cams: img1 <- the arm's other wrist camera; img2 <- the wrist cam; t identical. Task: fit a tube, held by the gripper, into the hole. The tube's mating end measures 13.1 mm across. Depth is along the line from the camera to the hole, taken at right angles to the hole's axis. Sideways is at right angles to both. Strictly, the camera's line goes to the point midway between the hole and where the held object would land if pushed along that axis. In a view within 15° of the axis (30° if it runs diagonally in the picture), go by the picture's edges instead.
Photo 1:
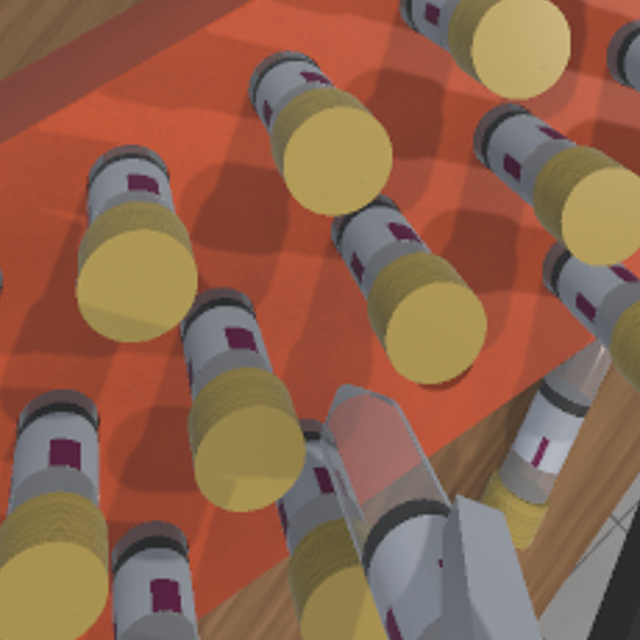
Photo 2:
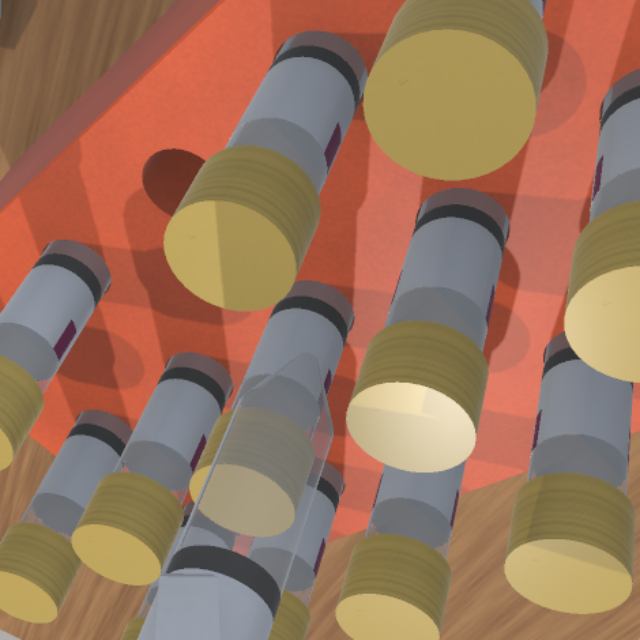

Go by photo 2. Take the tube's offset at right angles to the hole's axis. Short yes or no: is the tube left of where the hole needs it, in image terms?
No
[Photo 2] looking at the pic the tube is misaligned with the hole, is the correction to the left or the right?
to the left
